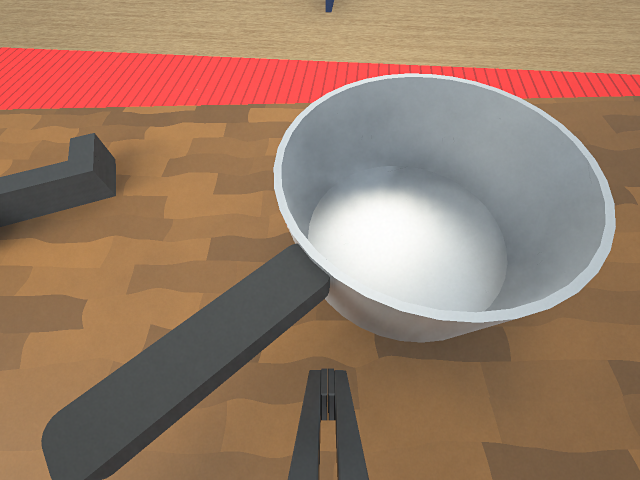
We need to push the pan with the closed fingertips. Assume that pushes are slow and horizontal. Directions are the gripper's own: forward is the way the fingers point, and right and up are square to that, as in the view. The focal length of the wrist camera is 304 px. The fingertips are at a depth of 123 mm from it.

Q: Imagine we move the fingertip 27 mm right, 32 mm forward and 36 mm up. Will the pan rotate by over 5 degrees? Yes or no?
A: No

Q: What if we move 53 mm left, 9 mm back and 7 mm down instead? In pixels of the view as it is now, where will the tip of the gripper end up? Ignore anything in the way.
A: (189, 410)

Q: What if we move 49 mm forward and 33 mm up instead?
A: (327, 267)
